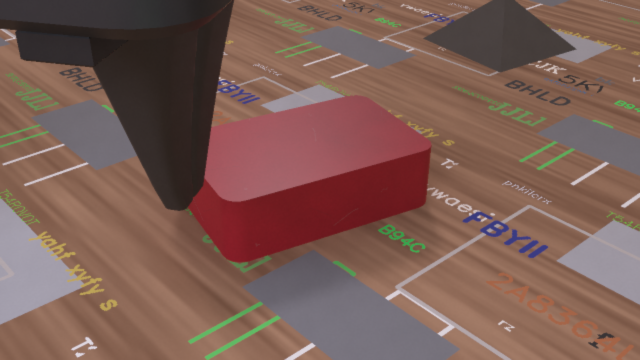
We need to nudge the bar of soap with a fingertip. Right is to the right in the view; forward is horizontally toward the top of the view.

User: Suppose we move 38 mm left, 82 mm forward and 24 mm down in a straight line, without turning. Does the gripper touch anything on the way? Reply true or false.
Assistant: false
